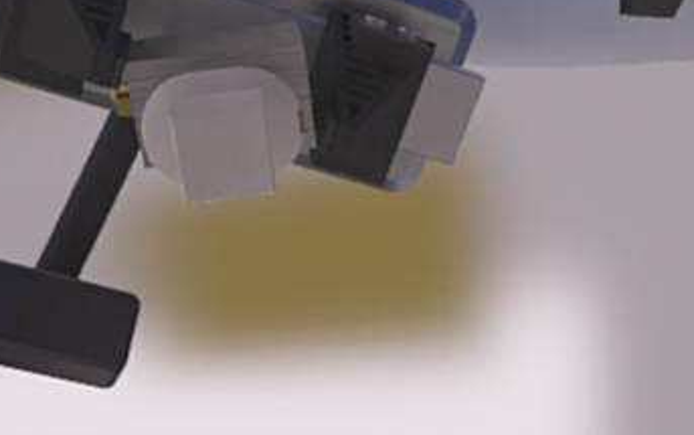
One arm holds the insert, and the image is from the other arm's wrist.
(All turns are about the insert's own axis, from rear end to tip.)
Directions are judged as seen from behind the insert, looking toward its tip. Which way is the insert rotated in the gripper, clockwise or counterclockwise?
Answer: clockwise

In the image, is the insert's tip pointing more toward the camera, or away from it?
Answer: toward
